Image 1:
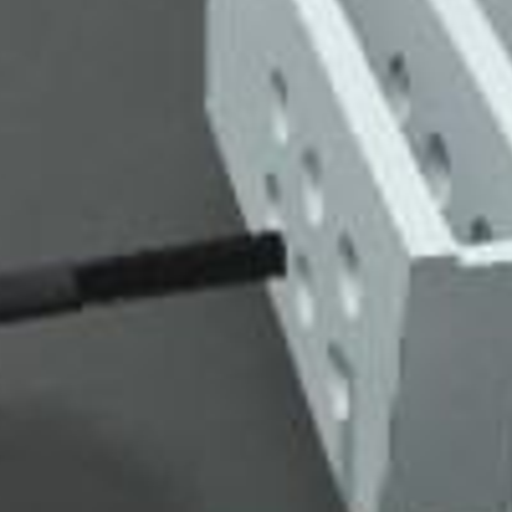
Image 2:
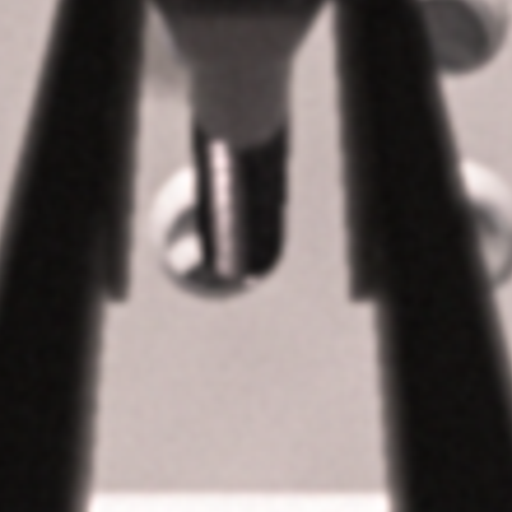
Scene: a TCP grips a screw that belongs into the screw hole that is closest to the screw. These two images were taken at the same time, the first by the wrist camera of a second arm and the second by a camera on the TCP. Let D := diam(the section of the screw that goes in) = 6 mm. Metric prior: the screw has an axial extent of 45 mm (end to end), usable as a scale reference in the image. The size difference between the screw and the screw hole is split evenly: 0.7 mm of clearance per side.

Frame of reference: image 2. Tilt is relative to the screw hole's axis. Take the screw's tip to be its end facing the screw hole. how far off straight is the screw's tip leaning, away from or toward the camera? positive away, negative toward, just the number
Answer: -2.9°
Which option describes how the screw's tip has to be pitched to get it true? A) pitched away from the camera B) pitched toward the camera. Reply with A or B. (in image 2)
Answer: A
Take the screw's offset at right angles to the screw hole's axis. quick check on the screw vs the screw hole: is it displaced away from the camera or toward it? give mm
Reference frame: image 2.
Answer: toward the camera, 3.0 mm
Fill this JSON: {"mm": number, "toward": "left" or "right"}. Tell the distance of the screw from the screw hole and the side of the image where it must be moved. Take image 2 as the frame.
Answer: {"mm": 1.7, "toward": "left"}
